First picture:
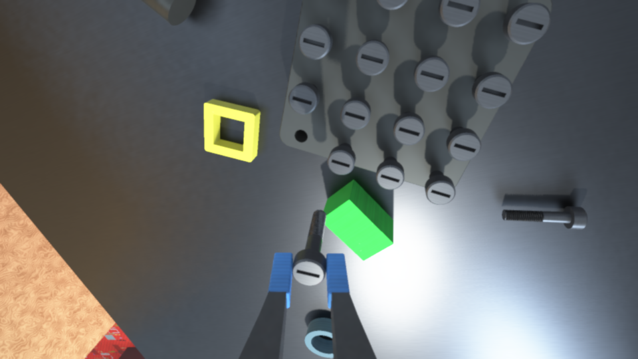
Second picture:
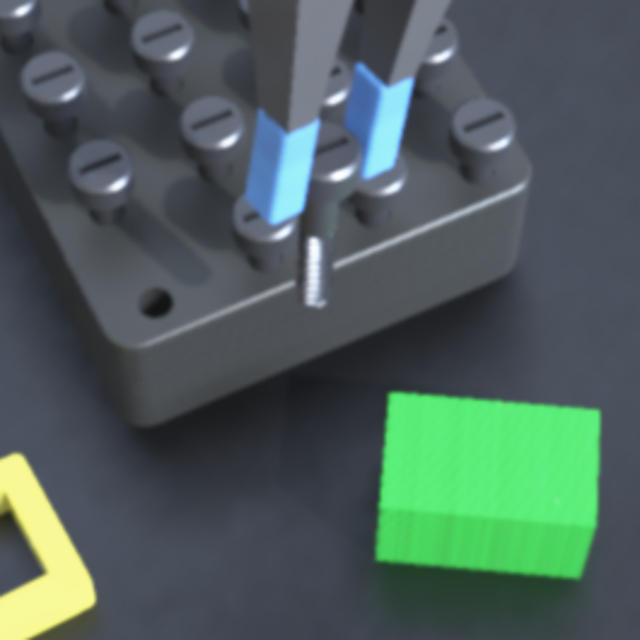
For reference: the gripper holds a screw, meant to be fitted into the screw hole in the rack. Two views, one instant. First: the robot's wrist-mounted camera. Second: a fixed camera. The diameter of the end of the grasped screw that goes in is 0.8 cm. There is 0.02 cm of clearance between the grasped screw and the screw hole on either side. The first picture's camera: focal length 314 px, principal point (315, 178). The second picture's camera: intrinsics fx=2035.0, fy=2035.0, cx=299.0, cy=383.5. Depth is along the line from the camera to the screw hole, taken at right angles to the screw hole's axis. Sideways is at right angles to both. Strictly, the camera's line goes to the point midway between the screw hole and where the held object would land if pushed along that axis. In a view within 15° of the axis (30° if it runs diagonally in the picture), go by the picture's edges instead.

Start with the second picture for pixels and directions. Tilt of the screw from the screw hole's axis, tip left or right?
Left
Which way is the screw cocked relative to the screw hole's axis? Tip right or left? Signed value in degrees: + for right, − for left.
-3
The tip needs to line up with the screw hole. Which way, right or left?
Left
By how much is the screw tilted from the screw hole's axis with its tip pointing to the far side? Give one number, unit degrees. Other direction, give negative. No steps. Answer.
-5
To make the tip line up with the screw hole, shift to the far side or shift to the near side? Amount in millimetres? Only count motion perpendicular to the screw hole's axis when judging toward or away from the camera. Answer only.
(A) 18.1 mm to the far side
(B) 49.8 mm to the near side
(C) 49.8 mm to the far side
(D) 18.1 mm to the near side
A
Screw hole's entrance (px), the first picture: (301, 136)
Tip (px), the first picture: (319, 215)
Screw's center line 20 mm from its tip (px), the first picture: (315, 236)
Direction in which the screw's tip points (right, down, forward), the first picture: [0.12, -0.44, 0.89]
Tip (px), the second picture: (312, 293)
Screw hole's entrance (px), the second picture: (155, 303)
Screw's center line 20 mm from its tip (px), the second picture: (316, 235)
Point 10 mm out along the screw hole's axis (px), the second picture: (152, 280)
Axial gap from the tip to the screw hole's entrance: 30.5 mm
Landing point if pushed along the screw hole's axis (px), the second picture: (311, 362)
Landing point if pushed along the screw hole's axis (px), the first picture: (329, 188)
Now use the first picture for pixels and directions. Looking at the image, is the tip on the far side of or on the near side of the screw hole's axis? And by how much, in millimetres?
25.1 mm to the far side
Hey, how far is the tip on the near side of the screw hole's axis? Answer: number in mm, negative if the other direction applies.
-25.1
